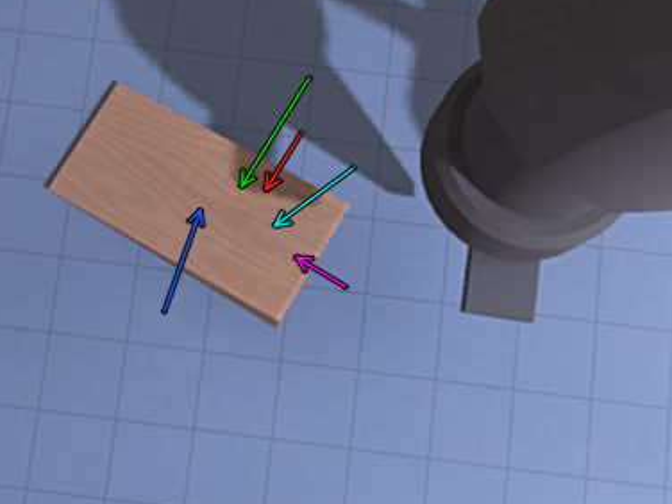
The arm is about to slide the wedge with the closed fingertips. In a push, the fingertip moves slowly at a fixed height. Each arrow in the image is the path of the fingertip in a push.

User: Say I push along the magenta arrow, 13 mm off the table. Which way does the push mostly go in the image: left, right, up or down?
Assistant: left

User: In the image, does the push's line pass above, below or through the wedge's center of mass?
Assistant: Through it

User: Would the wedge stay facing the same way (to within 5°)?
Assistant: Yes
